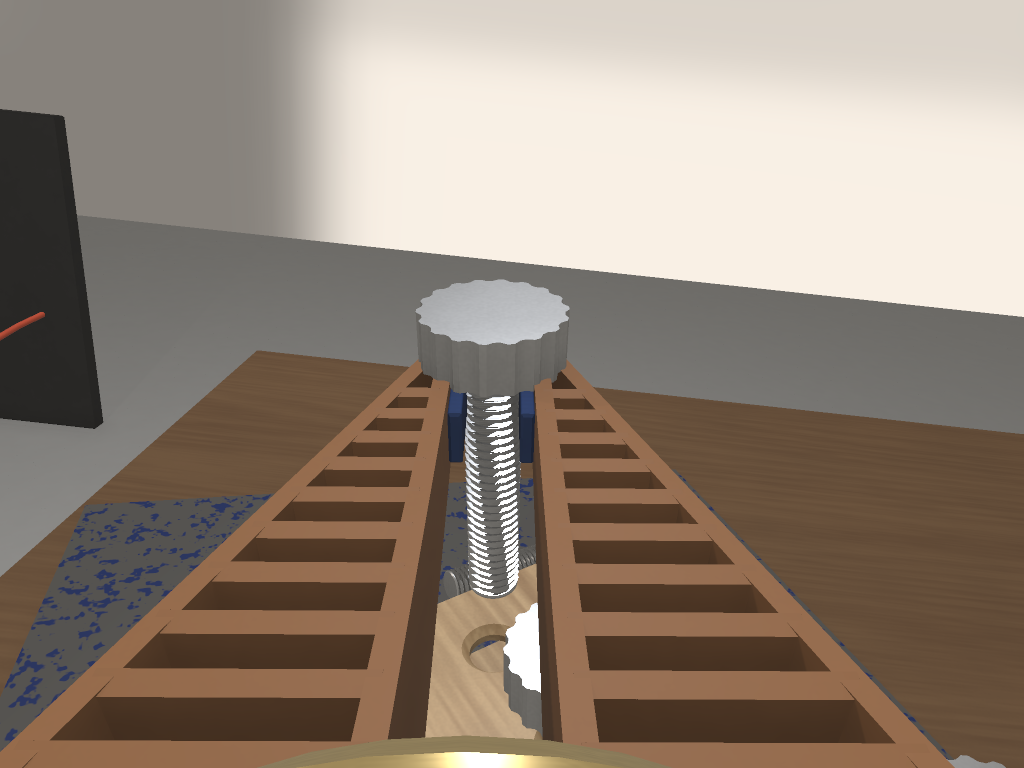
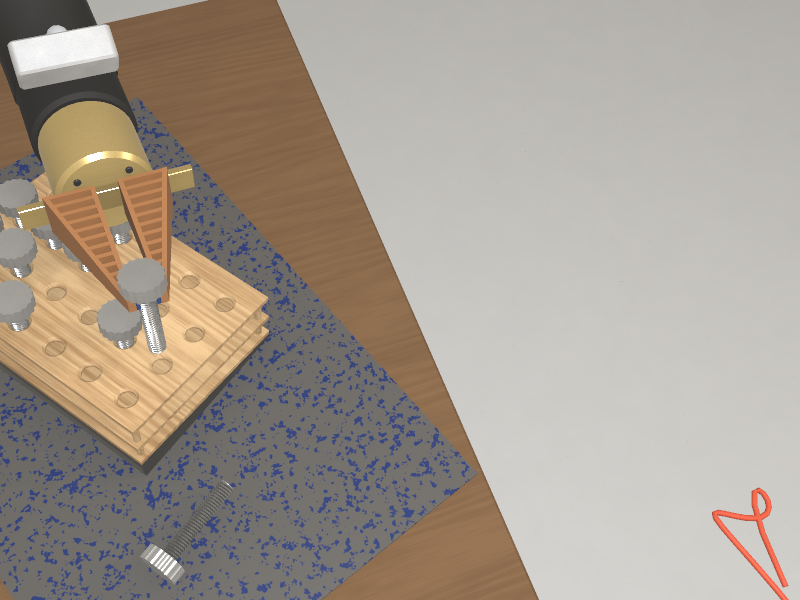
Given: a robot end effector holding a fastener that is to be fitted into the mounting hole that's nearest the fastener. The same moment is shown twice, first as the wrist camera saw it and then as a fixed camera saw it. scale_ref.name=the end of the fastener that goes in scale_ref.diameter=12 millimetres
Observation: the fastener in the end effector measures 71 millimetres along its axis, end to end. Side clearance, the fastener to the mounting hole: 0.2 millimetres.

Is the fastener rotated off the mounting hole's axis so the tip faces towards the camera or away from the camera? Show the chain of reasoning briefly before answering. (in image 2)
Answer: If it were straight, the fastener would be seen about 34° from end-on
It's seen about 39° from end-on
Its back end leans 39 - 34 = 5° away from the camera, so its tip points towards the camera
=> towards

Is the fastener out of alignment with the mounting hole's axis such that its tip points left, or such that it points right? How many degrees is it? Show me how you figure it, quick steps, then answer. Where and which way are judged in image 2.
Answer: Tip at (157, 347)
50 mm back along its center line: (146, 297)
If it were straight, that would be at (149, 302)
The difference has a component of 1.8 px left
At about 1.68 px/mm, that's 1.8 / 1.68 = 1.1 mm
Its back end leans asin(1.1 / 50) = 1° that way, so its tip points right
=> right, 1°

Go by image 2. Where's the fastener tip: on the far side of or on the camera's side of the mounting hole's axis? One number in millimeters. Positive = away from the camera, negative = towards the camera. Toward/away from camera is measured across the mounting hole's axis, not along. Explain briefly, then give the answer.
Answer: Image 2: tip at (157, 347), mounting hole at (160, 364)
Image 1: tip at (493, 581), mounting hole at (494, 647)
Let g be the gap along the axis, d the offset away from image 2's camera, and s the offset to the right in image 2
s ≈ 0.0 mm
In image 2 it looks 11.4 mm out along the axis: 0.54 g + 0.84 d = 11.4
In image 1 it looks 14.7 mm out along the axis: 0.7 g - 0.7 d + 0.11 s = 14.7
Solving: g = 21.0 mm, d = 0.0 mm
=> 0.0
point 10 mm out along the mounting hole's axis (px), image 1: (493, 616)
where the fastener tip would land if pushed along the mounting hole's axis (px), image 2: (160, 364)
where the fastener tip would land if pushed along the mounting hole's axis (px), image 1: (494, 647)

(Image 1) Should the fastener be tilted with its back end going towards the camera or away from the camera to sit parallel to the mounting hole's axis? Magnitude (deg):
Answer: away, 5°

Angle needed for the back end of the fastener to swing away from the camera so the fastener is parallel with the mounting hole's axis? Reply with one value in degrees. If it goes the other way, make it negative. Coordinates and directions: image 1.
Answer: +5
